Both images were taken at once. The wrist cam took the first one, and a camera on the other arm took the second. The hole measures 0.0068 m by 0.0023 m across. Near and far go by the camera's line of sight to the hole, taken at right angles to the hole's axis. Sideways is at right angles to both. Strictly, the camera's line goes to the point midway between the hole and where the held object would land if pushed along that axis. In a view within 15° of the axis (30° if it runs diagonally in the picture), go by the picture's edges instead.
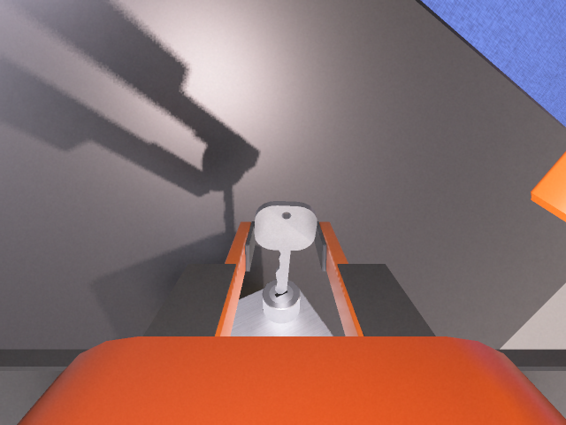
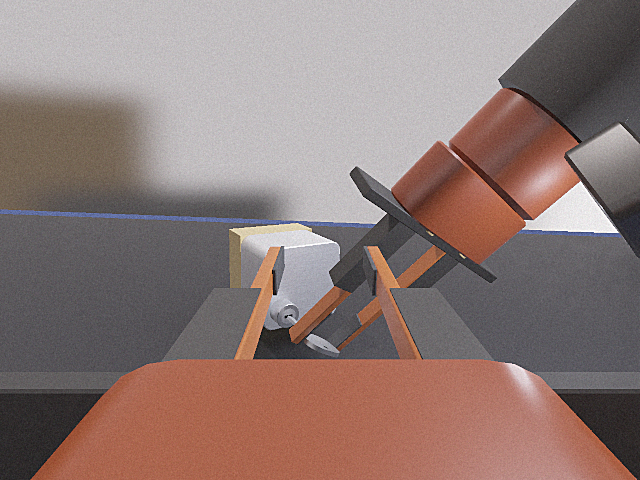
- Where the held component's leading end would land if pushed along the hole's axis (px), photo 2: (288, 316)
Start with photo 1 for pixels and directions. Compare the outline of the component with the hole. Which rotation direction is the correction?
Counterclockwise
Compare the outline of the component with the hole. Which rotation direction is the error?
Clockwise
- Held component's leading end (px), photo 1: (280, 292)
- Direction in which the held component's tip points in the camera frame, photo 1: [-0.05, 0.74, 0.67]
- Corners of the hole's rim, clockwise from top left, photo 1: (274, 294), (285, 289), (288, 292), (276, 297)
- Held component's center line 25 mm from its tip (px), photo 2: (303, 330)
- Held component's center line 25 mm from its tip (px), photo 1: (282, 260)
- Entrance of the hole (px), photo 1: (281, 293)
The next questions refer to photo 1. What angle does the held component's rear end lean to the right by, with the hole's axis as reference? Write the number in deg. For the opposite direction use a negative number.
3
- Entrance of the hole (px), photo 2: (288, 316)
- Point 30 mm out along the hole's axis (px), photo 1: (280, 254)
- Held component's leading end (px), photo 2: (289, 317)
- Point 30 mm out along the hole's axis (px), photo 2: (308, 332)
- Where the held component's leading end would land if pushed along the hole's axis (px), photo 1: (280, 292)
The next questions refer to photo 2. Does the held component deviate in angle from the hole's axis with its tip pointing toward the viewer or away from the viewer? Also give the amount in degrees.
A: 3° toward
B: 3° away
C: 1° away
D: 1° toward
B
